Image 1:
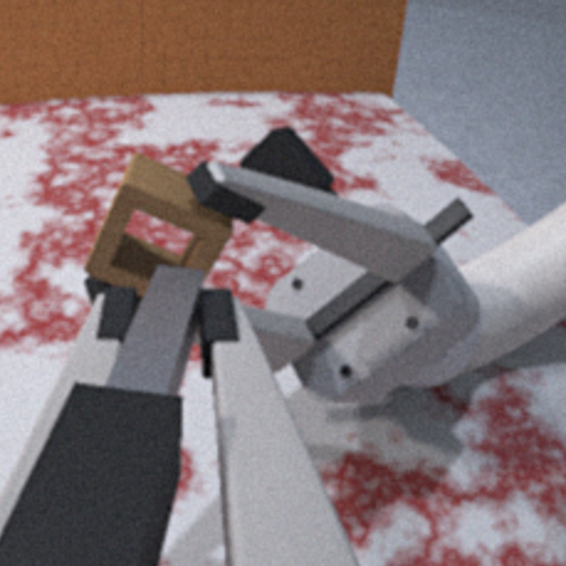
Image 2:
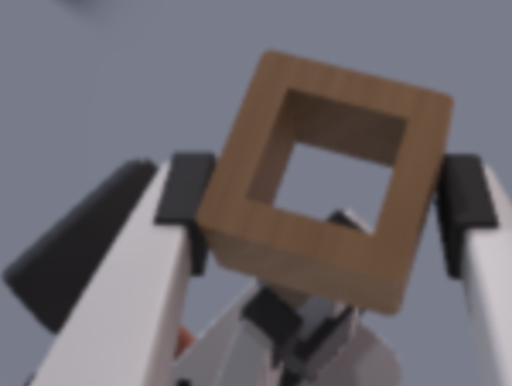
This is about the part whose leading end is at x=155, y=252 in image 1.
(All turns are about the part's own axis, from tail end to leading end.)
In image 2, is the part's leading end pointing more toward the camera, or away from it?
Away
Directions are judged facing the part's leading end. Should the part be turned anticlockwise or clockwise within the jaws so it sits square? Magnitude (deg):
Clockwise, 17°
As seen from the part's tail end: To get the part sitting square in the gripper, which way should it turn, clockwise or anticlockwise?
Anticlockwise
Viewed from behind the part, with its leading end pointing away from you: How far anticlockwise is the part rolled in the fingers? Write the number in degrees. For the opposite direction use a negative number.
-17
